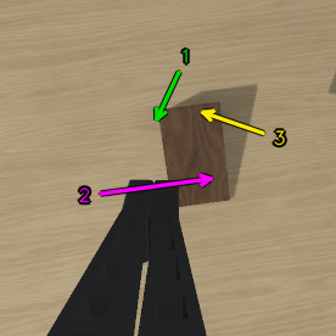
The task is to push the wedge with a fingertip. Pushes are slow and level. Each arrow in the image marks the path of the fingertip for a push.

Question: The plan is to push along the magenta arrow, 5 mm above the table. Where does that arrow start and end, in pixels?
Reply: From (101, 193) to (210, 178)

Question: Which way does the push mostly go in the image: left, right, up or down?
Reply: right

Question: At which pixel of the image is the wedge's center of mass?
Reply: (193, 142)

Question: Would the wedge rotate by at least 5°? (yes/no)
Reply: yes
